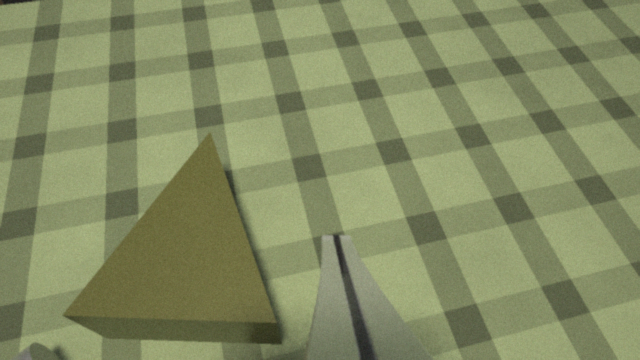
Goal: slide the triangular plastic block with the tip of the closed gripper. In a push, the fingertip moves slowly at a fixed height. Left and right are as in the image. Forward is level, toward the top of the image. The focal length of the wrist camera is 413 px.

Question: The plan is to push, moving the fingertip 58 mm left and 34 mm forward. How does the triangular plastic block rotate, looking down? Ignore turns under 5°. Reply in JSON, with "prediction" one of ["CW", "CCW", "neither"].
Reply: {"prediction": "CCW"}

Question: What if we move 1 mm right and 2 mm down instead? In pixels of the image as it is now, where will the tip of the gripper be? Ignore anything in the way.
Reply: (336, 244)

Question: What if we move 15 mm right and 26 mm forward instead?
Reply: (370, 183)
